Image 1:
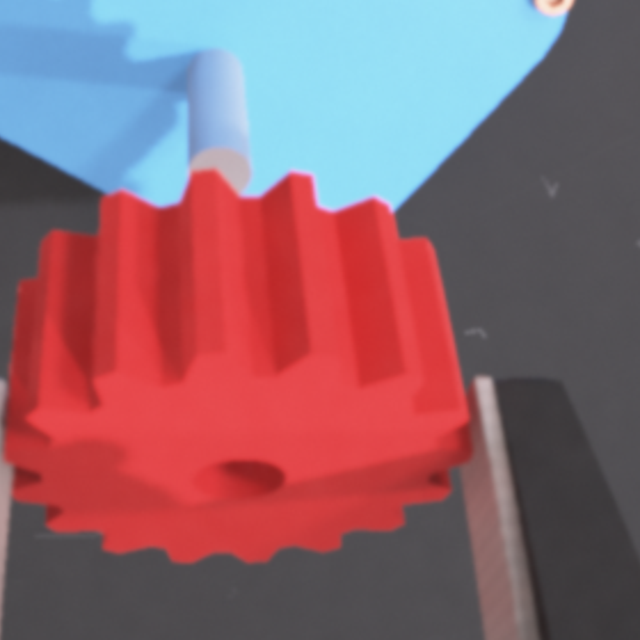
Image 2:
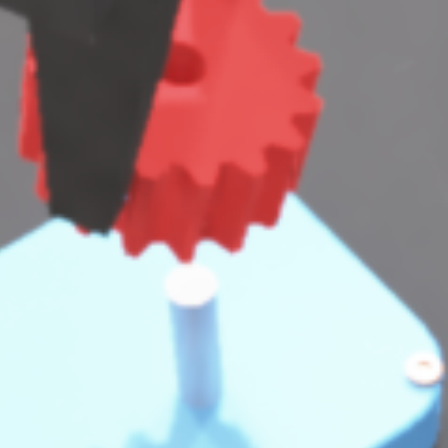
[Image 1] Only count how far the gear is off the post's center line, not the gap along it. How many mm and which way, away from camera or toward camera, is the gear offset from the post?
2.4 mm toward the camera.
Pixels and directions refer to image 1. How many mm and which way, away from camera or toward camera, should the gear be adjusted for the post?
2.4 mm away from the camera.
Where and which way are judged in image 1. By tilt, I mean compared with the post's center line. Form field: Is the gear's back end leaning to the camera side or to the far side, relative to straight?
The back end leans 13° to the far side.
